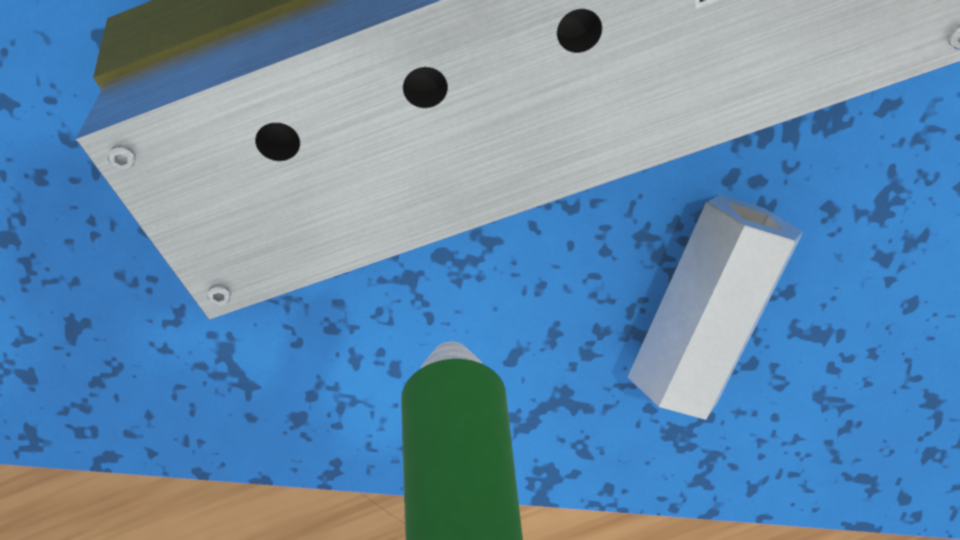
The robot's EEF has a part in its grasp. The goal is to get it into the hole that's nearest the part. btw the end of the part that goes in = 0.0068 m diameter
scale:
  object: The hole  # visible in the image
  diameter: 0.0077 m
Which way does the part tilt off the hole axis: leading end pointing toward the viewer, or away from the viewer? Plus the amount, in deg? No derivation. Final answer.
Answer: Away, 2.1°
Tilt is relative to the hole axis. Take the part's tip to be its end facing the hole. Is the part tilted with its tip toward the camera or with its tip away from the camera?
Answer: It's tilted 2.1° with its tip away from the camera.
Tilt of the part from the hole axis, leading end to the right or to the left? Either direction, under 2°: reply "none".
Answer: none
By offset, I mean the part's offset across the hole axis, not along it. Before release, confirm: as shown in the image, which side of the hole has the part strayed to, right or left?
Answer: Left
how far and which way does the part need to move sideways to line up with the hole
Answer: 0.8 mm right
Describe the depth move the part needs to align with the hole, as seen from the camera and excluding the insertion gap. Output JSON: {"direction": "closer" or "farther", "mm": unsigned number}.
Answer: {"direction": "farther", "mm": 3.2}
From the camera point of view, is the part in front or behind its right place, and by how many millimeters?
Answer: In front, 3.2 mm
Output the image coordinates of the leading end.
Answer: [450, 355]
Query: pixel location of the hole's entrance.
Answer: [425, 87]
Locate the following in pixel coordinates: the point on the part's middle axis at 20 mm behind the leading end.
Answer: [461, 507]
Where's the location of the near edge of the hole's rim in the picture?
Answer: [422, 66]
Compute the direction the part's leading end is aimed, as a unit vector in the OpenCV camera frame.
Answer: [-0.08, -0.58, 0.81]
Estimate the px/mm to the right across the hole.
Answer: 5.9
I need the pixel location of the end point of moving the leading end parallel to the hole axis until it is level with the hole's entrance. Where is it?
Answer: [418, 70]
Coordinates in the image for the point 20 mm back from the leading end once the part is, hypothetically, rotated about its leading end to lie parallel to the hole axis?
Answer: [468, 512]
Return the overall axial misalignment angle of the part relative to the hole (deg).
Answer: 2.6°
